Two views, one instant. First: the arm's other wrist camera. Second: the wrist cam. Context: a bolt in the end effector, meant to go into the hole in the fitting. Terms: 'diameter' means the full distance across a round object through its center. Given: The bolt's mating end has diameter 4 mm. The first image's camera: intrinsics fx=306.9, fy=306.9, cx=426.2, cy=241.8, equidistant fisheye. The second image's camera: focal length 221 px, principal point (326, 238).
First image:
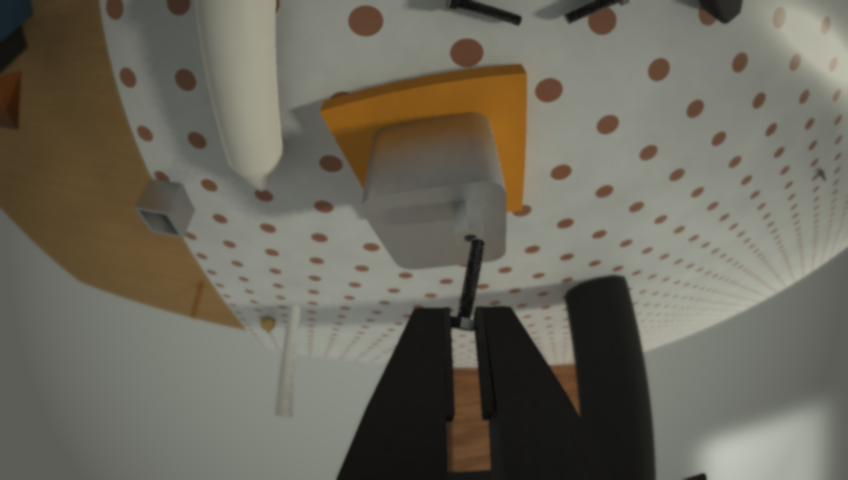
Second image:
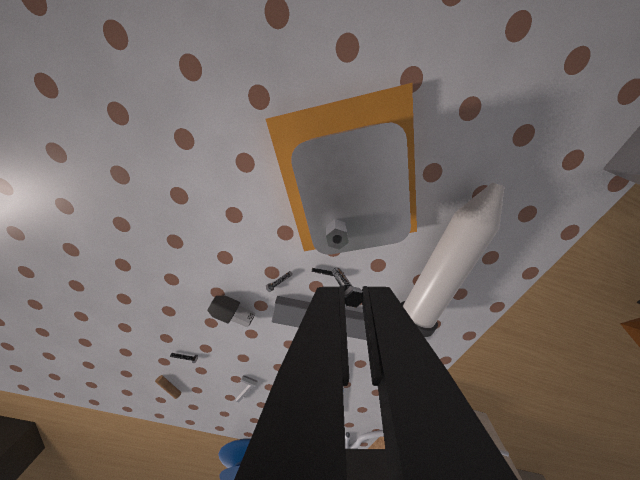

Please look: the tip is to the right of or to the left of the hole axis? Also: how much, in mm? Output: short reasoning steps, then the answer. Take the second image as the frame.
Tip at (336, 271), hole at (337, 239)
Gap along the axis ≈ 7.8 mm
Pushed straight in, it lands at (336, 261)
Its miss has a component of 2.2 px to the left
Scale that way ≈ 2.24 px/mm
Offset = 2.2 / 2.24 = 1.0 mm
Answer: 1.0 mm left
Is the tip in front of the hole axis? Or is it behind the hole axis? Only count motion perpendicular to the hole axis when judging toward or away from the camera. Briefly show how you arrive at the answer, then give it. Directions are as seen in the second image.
The second image: tip at (336, 271), hole at (337, 239)
The first image: tip at (478, 240), hole at (470, 238)
Let g be the gap along the axis, d the offset away from the second image's camera, and s the offset to the right in the second image
s ≈ -1.0 mm
In the second image it looks 13.7 mm out along the axis: 0.44 g + 0.9 d + 0.01 s = 13.7
In the first image it looks 0.9 mm out along the axis: 0.86 g - 0.51 d - 0.05 s = 0.9
Solving: g = 7.8 mm, d = 11.4 mm
Answer: behind
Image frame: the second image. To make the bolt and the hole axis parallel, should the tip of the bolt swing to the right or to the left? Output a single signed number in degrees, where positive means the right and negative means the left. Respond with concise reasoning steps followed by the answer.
Tip at (336, 271)
20 mm back along its center line: (351, 293)
If it were straight, that would be at (337, 304)
The difference has a component of 13.9 px to the right
At about 2.92 px/mm, that's 13.9 / 2.92 = 4.8 mm
Its rear end leans asin(4.8 / 20) = 14° that way, so its tip points to the left
Answer: 14
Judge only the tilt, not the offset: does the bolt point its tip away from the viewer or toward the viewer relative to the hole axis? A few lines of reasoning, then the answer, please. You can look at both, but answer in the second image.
Tip at (336, 271)
20 mm back along its center line: (351, 293)
If it were straight, that would be at (337, 304)
The difference has a component of 8.6 px toward the viewer
At about 2.26 px/mm, that's 8.6 / 2.26 = 3.8 mm
Its rear end leans asin(3.8 / 20) = 11° that way, so its tip points away from the viewer
Answer: away
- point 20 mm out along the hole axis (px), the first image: (475, 298)
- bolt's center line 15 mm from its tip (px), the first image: (468, 295)
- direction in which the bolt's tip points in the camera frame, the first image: [0.22, -0.93, 0.31]
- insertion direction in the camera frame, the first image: [-0.01, -0.86, 0.51]
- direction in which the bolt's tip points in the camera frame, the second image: [-0.21, -0.24, 0.95]
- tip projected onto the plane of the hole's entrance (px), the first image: (475, 216)
